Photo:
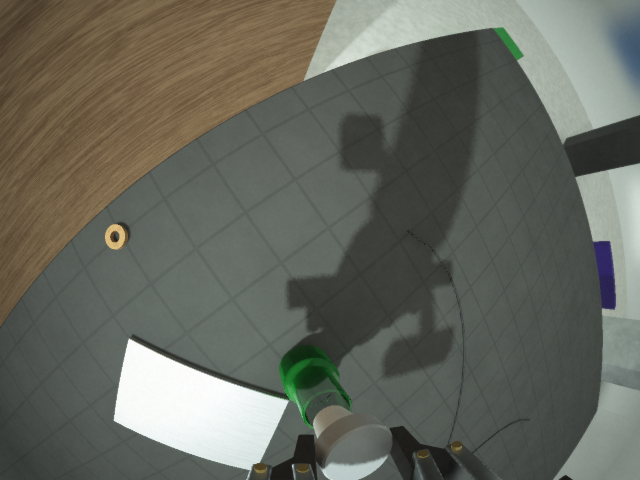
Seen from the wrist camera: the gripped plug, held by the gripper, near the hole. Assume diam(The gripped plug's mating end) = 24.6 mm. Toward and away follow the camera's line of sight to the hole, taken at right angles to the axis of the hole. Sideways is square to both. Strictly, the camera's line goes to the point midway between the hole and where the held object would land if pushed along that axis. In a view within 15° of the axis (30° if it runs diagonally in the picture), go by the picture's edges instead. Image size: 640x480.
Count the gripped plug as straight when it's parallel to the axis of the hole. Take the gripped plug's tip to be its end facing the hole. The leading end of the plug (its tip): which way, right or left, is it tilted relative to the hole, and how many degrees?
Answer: Left, 6°

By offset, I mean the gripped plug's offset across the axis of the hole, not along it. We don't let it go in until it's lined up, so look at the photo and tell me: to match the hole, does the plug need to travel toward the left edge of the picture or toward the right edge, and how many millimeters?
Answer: Toward the right edge, 1.0 mm

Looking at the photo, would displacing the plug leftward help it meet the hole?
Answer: No

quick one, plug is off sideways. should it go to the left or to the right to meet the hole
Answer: to the right
